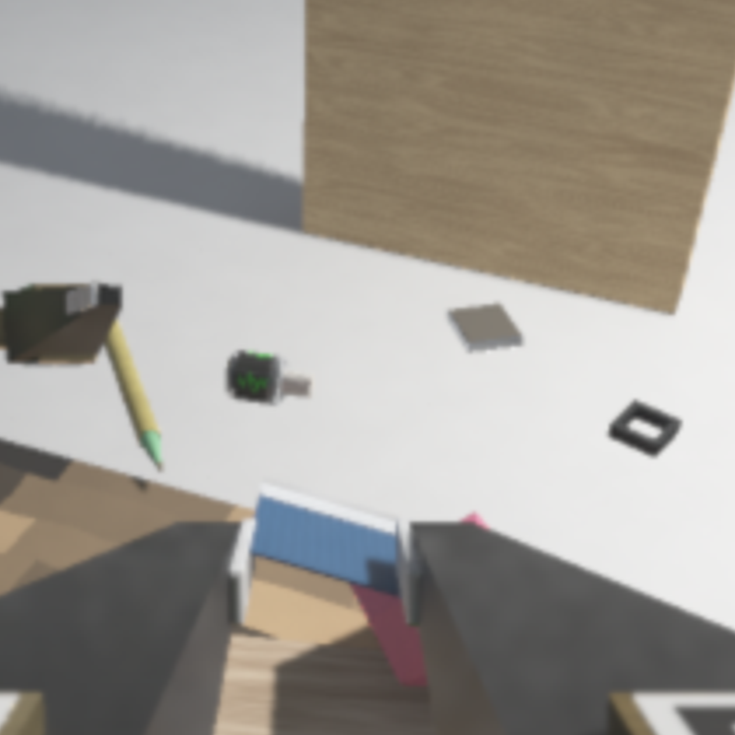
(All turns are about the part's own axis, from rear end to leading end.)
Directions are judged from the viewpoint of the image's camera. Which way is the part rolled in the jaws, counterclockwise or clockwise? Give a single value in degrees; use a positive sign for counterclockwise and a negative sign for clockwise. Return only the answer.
-17

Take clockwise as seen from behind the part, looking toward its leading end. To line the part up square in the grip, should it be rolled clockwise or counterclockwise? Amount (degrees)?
17° counterclockwise

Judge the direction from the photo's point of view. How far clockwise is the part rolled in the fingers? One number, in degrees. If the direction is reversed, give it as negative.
17

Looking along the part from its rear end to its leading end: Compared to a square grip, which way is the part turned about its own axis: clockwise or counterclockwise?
clockwise
